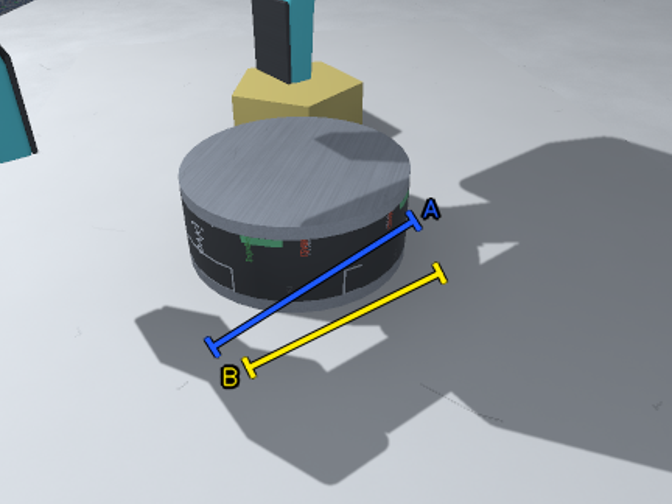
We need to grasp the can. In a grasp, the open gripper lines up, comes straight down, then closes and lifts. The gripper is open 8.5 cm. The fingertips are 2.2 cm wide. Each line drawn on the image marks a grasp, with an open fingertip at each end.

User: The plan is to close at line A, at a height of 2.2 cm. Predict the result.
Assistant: A finger hits the can on the way in.
